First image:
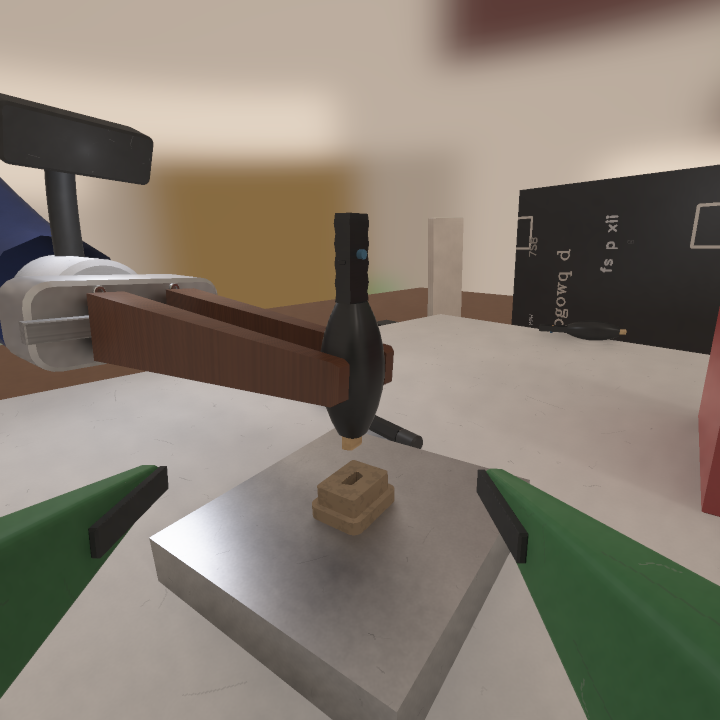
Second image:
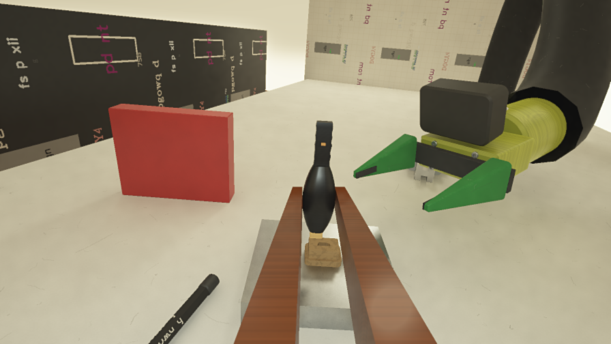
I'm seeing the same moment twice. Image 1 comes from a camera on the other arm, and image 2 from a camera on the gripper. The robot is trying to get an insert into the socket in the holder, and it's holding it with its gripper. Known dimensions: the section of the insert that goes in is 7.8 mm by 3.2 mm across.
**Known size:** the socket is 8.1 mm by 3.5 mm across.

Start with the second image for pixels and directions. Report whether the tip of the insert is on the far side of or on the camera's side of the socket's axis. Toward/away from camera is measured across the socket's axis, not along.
Camera's side
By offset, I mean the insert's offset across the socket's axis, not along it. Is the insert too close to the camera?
Yes.
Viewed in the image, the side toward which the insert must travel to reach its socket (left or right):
Right
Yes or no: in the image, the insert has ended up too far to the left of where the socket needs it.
Yes
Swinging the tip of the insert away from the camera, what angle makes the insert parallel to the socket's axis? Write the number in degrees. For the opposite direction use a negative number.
2
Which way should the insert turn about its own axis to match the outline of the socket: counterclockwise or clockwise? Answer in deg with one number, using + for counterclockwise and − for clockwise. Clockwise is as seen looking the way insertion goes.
0
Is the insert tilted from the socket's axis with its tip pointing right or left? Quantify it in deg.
1 degree right
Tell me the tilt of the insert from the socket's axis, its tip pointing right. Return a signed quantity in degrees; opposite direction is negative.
1
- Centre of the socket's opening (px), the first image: [353, 478]
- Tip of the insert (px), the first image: [352, 446]
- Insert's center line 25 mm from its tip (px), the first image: [352, 371]
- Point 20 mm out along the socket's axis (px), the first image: [350, 419]
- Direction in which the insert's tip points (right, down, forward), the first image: [0.00, 0.96, 0.29]
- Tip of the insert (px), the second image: [315, 237]
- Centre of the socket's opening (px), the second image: [323, 244]
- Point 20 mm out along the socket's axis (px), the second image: [326, 216]
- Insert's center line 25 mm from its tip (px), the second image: [318, 199]
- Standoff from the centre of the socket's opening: 7 mm
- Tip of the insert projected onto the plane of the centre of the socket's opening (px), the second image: [314, 247]
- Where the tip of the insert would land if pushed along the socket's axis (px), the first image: [353, 466]
